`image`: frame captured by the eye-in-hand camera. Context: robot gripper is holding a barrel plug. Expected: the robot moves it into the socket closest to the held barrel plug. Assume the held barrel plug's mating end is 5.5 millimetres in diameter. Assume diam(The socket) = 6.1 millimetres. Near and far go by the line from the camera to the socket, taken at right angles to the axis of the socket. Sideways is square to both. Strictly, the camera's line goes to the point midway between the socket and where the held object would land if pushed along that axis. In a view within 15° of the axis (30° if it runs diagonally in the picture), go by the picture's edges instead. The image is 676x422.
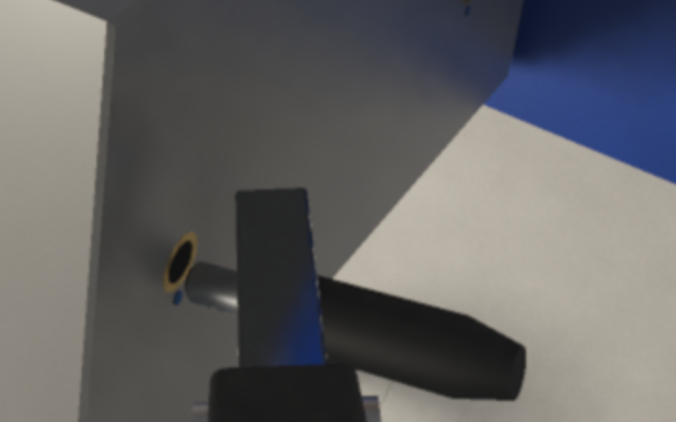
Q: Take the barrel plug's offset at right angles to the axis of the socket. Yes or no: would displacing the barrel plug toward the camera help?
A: Yes
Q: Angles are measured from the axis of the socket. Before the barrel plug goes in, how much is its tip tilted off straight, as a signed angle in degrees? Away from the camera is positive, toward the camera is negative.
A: +5°
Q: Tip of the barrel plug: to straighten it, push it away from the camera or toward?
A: Toward
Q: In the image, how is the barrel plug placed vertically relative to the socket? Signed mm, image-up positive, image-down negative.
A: -1.5 mm
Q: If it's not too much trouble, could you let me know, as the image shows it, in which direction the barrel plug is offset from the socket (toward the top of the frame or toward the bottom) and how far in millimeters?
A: Toward the bottom of the frame, 1.5 mm
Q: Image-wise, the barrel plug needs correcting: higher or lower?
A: Higher
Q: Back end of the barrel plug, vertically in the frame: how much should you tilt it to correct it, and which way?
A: 9°, down
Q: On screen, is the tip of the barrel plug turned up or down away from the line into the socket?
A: down
